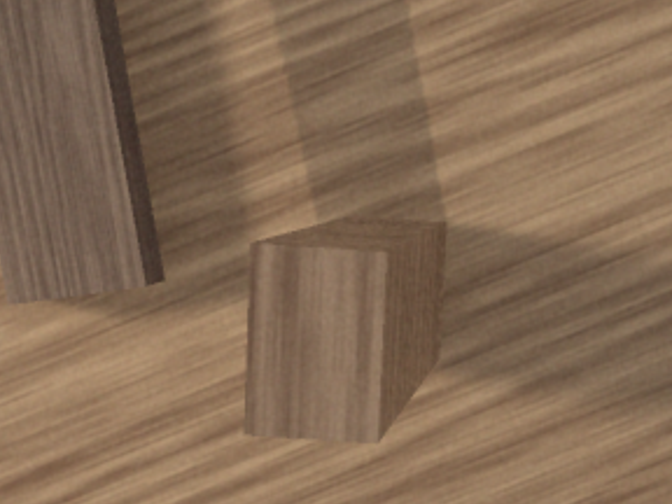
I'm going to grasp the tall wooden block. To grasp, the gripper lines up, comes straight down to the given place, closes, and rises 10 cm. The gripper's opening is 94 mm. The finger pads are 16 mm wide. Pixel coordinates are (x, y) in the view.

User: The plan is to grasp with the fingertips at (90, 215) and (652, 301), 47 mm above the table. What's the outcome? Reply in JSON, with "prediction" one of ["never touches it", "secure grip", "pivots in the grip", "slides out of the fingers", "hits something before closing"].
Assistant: {"prediction": "secure grip"}
